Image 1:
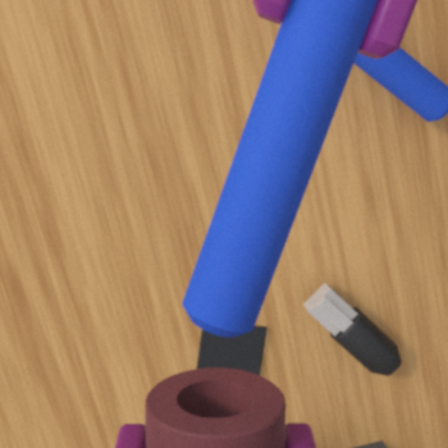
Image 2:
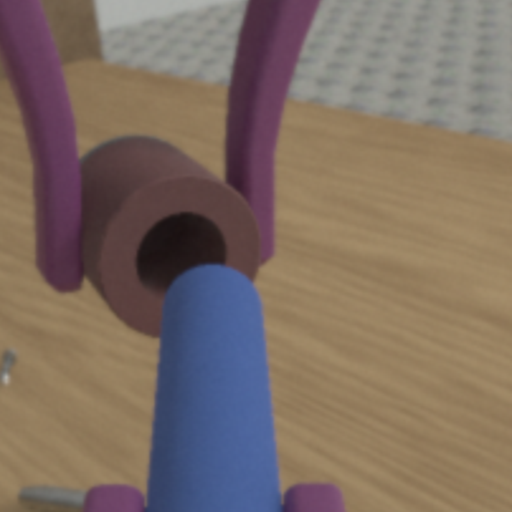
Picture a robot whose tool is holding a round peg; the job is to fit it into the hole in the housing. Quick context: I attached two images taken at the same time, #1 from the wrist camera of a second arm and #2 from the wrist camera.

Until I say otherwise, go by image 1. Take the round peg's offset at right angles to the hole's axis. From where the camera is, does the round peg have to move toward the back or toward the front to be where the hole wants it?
front

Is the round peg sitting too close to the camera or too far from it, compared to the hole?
Too far

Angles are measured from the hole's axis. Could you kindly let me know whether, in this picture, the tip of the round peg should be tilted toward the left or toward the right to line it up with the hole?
The tip should be tilted toward the right.

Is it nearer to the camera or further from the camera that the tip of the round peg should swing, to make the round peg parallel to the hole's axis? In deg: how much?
further, 2°

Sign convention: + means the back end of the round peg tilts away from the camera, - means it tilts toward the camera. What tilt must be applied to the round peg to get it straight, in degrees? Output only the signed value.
-2

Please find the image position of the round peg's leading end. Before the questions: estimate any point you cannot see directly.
[214, 324]

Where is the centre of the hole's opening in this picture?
[215, 398]

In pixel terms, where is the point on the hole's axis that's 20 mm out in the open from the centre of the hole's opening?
[214, 290]

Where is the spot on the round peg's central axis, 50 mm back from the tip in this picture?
[314, 50]

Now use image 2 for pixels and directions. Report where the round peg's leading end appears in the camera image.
[212, 306]

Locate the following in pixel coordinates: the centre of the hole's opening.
[181, 258]

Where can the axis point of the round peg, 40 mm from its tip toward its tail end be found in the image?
[213, 452]

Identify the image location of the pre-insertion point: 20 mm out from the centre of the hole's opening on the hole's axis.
[230, 305]

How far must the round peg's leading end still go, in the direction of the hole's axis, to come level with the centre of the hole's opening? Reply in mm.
13 mm

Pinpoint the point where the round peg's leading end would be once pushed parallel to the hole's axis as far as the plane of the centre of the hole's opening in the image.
[182, 276]

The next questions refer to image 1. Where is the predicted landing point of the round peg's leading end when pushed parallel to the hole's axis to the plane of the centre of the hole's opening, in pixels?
[214, 390]
